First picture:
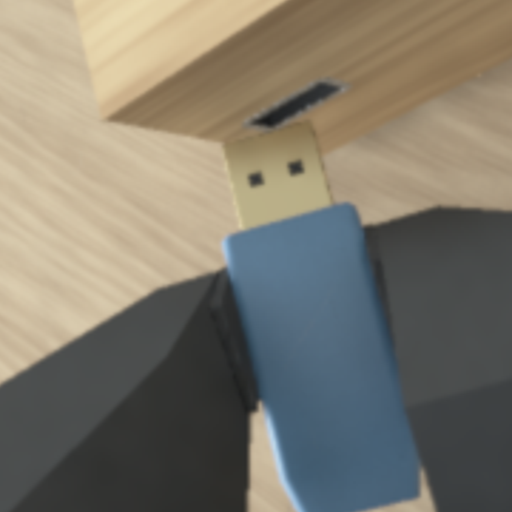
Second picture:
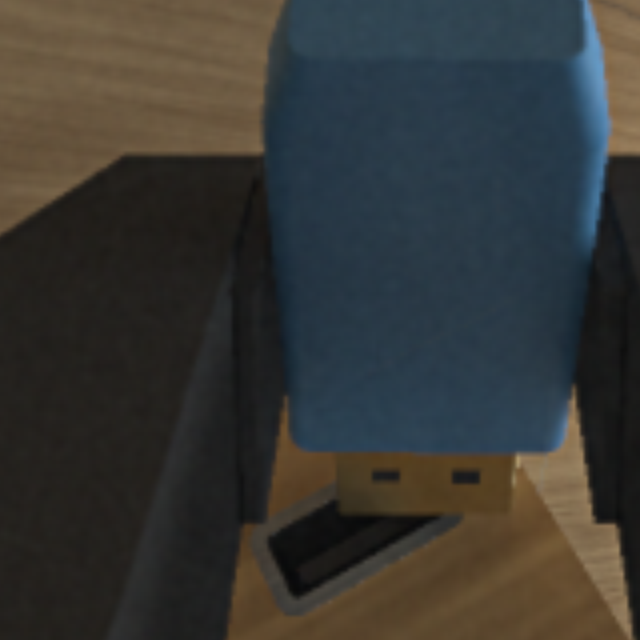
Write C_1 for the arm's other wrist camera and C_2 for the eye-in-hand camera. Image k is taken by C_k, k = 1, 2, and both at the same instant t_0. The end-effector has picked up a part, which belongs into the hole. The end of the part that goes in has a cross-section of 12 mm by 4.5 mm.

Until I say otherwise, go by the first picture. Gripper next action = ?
Tilt the part's tail end 2.5° closer to the camera, pivoting on its tip. Turn it 29.6° counterclockwise, as seen from its tail end. Move the part 4.5 mm right and 2.2 mm closer to the camera. Then slide it straight in.
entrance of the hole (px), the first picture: (295, 105)
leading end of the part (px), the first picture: (268, 136)
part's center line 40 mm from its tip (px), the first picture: (345, 438)
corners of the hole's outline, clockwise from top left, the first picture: (248, 123), (321, 81), (344, 87), (271, 128)
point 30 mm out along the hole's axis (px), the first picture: (357, 329)
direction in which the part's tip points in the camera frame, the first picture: [-0.24, -0.96, 0.15]
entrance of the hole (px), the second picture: (358, 524)
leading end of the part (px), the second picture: (425, 483)
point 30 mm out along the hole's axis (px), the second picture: (341, 302)
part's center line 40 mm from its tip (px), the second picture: (434, 122)
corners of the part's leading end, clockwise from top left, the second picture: (340, 451), (510, 453), (512, 516), (337, 515)
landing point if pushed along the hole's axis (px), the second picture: (425, 497)
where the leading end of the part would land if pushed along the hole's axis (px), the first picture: (263, 121)
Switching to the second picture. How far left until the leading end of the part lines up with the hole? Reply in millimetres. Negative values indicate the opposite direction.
4.7
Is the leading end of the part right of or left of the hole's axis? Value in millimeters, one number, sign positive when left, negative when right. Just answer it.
-4.7
